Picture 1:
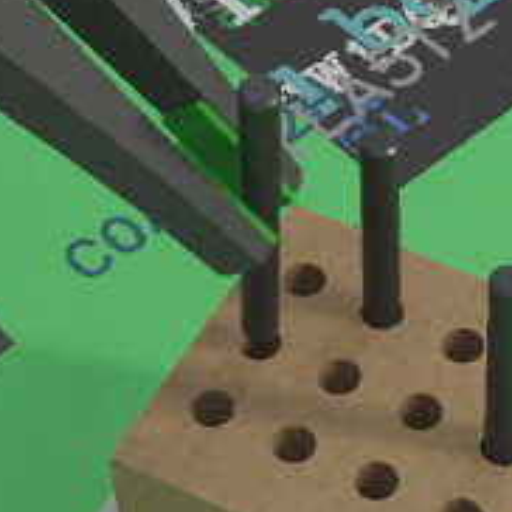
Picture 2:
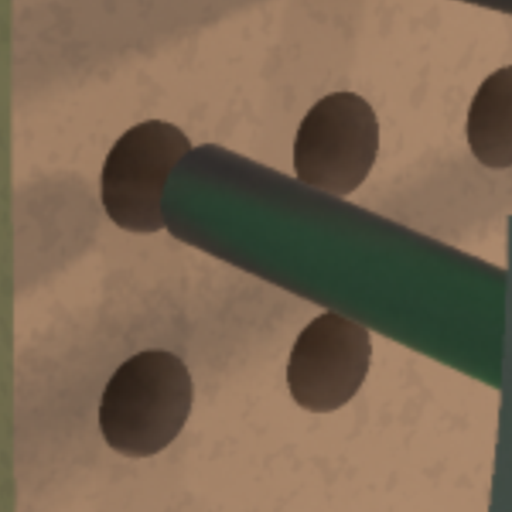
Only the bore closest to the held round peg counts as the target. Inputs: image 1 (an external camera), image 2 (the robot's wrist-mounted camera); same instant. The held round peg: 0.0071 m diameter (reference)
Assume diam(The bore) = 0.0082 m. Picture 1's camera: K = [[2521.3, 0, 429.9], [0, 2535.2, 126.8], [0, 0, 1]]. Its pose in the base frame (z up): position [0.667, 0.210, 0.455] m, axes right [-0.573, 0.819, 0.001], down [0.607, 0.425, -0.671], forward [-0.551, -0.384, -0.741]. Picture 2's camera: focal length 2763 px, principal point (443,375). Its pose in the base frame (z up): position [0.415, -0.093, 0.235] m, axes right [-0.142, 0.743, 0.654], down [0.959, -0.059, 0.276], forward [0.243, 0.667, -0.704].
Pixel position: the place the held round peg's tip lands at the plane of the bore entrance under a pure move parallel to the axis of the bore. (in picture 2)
(152,174)

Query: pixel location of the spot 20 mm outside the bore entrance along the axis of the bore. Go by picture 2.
(327,246)

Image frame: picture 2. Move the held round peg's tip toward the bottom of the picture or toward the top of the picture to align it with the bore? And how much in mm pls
0 mm

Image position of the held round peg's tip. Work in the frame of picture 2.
(192,189)

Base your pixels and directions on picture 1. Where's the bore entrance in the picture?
(259,342)

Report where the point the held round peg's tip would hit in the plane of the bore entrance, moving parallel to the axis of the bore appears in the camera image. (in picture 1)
(261,342)

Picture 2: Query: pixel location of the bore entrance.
(148,177)

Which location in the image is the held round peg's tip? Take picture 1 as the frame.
(260,326)

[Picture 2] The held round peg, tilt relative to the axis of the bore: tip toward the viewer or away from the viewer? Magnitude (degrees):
Toward, 8°

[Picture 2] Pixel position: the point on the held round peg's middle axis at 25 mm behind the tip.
(457,309)

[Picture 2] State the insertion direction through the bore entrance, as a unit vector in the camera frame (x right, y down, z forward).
[-0.65, -0.28, 0.70]

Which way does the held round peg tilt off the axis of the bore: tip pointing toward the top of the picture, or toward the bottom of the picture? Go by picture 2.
Up

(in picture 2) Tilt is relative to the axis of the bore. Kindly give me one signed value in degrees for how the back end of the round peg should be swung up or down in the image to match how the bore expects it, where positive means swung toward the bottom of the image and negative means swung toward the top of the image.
-2°

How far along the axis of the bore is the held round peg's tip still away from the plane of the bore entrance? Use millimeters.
5 mm

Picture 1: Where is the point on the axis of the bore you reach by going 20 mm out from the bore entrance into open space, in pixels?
(254,274)

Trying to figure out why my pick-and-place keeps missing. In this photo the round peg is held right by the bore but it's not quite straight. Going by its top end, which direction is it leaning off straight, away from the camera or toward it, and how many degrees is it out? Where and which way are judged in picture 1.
Toward the camera, 8°

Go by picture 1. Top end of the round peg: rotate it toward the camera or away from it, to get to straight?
Away
